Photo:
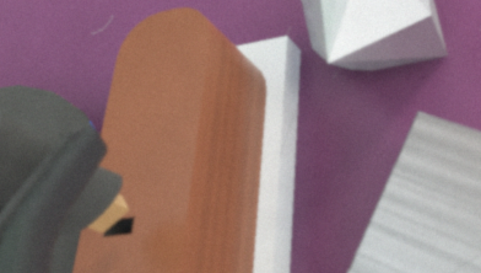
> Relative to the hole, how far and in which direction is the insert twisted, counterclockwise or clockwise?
It's twisted 36° counterclockwise.
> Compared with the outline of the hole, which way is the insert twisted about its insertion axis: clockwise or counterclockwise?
It's twisted counterclockwise.
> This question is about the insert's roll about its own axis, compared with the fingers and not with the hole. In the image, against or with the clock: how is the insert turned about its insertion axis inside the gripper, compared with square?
against the clock
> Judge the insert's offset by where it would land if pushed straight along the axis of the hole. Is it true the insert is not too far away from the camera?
Yes
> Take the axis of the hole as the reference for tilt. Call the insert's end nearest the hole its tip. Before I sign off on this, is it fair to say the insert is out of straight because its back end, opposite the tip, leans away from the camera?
No
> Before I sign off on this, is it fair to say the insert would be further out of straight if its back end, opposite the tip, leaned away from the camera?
No
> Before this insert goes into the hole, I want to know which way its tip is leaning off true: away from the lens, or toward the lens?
Away from the lens
